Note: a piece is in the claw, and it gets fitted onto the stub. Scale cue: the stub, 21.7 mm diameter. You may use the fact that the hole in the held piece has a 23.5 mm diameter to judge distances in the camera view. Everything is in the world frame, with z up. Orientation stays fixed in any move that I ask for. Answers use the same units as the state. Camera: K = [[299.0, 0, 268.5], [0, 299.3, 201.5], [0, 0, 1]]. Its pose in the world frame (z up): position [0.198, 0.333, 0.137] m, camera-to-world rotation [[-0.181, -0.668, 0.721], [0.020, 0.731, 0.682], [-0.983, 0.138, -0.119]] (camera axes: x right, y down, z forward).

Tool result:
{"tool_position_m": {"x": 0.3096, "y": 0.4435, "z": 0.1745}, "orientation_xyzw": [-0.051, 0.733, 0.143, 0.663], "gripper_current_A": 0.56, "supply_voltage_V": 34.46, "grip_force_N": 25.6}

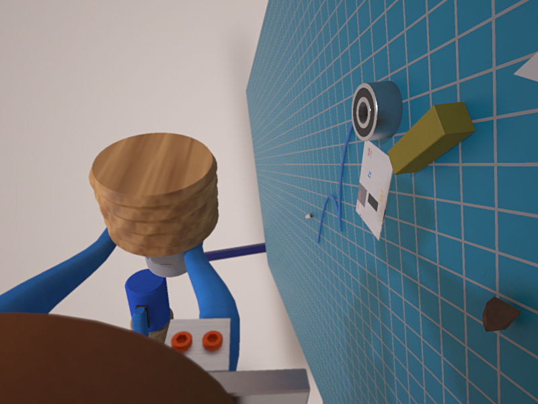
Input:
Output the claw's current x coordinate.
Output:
0.3096

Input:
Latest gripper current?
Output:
0.56 A

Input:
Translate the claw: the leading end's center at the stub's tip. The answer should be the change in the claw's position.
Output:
{"x": -0.0016, "y": 0.0148, "z": 0.0185}
